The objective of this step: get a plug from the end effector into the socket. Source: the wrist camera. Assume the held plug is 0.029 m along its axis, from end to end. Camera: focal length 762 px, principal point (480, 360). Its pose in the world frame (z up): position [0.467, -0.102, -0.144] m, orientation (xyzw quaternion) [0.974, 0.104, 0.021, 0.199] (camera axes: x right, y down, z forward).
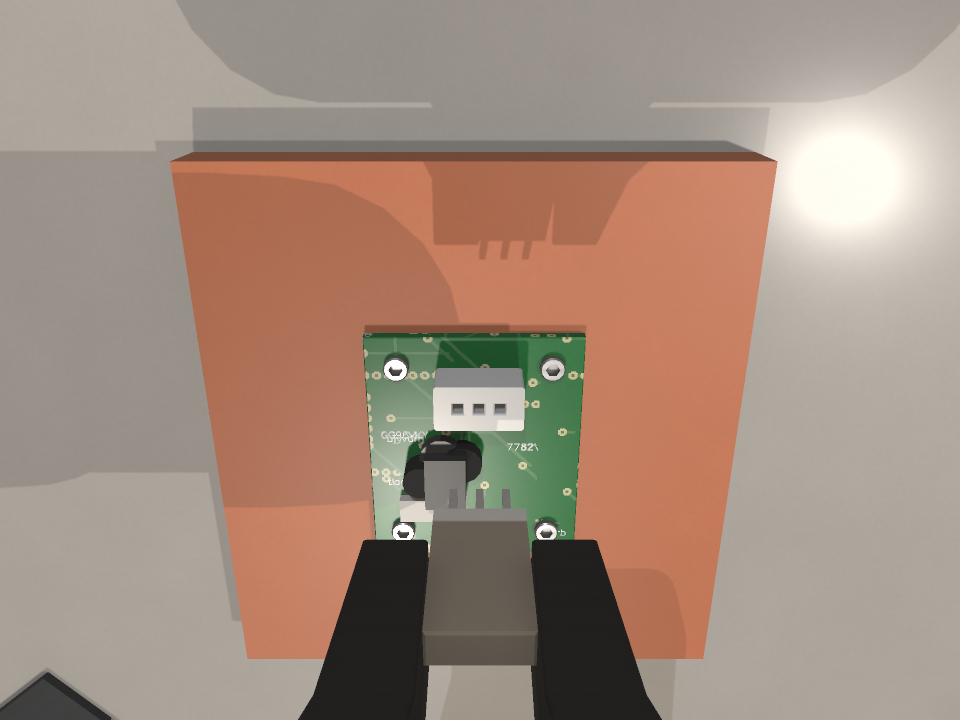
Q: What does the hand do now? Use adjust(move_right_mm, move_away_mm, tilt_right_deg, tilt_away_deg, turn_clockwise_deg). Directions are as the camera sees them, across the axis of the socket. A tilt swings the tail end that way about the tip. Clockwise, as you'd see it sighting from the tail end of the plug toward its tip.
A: adjust(-0.1, -0.1, 0, 0, 0)

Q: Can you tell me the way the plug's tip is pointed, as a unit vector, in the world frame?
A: [0.00, 0.00, -1.00]

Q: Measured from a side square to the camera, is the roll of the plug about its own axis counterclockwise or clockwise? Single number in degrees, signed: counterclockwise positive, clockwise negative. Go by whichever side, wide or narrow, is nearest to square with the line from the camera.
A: 0

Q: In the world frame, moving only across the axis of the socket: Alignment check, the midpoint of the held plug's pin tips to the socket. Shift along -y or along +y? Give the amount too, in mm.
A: 0.0 mm

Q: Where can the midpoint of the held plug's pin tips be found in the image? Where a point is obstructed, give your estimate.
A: (479, 492)

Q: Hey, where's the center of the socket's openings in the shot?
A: (478, 409)

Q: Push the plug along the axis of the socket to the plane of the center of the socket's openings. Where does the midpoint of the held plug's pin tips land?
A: (479, 409)
